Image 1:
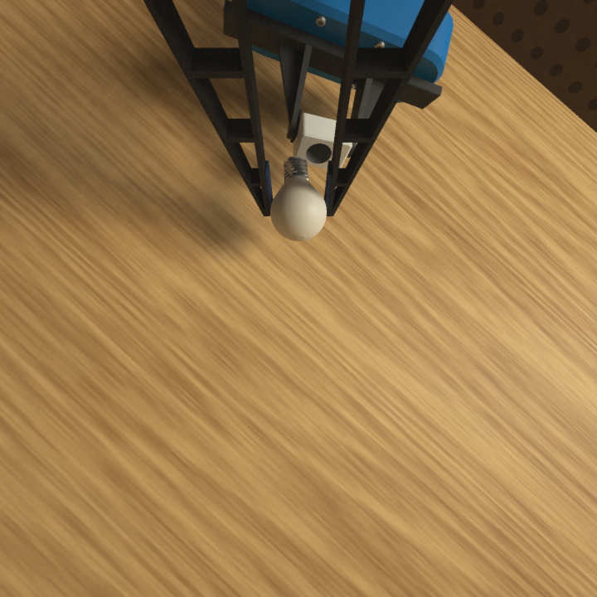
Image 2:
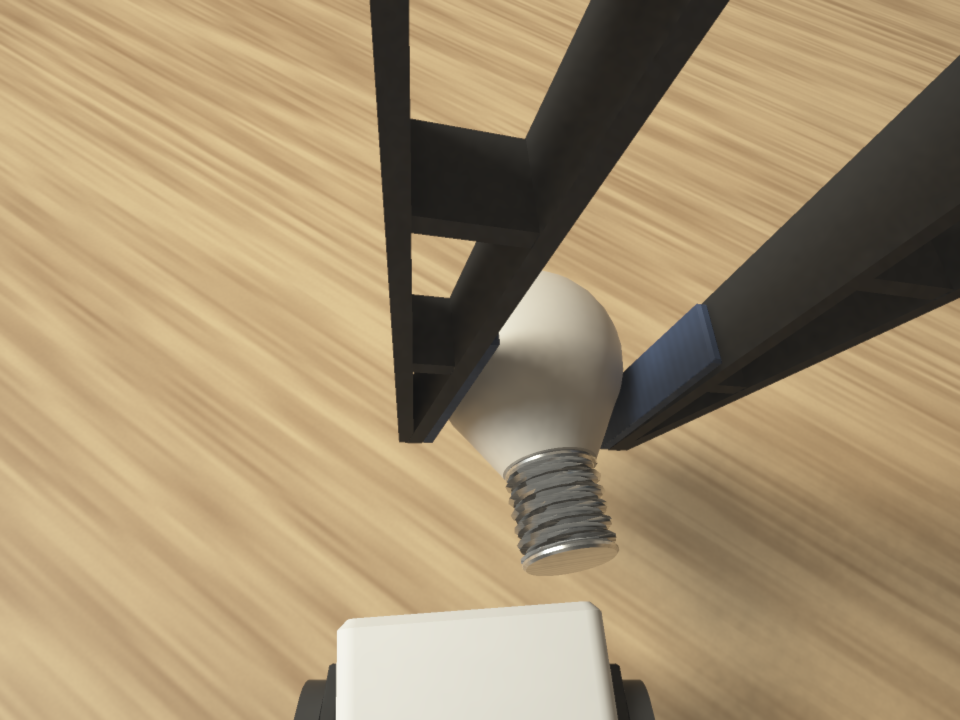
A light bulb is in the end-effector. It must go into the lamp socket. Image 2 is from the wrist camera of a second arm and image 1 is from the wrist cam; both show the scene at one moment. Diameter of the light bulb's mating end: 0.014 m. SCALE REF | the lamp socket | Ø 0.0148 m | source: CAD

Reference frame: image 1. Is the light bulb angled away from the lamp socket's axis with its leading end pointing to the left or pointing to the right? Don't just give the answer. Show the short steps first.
Leading end at (295, 163)
30 mm back along its center line: (298, 209)
If it were straight, that would be at (295, 206)
The difference has a component of 3.0 px to the right
At about 1.85 px/mm, that's 3.0 / 1.85 = 1.6 mm
Its rear end leans asin(1.6 / 30) = 3° that way, so its leading end points to the left
Answer: left
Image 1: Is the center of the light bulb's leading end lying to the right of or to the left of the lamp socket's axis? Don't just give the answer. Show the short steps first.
Leading end at (295, 163), lamp socket at (318, 153)
Gap along the axis ≈ 6.9 mm
Pushed straight in, it lands at (295, 154)
Its miss has a component of 23.4 px to the left
Scale that way ≈ 1.73 px/mm
Offset = 23.4 / 1.73 = 13.5 mm
Answer: left
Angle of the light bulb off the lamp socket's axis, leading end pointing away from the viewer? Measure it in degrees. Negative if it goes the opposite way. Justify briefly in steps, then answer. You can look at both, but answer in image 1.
If it were straight, the light bulb would be seen about 45° from end-on
It's seen about 51° from end-on
Its rear end leans 51 - 45 = 6° away from the viewer, so its leading end points toward the viewer
Answer: -6
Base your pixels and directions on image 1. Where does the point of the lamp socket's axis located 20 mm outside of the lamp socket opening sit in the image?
(319, 181)
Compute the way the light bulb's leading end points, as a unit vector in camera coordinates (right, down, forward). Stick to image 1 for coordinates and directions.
[-0.06, -0.96, 0.29]
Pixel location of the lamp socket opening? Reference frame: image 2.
(482, 619)
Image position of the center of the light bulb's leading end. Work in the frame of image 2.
(571, 562)
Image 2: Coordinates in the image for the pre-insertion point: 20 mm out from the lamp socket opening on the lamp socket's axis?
(470, 467)
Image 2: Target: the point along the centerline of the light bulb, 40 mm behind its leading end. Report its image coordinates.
(516, 323)
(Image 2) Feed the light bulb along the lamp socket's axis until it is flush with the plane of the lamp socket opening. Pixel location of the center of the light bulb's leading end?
(578, 615)
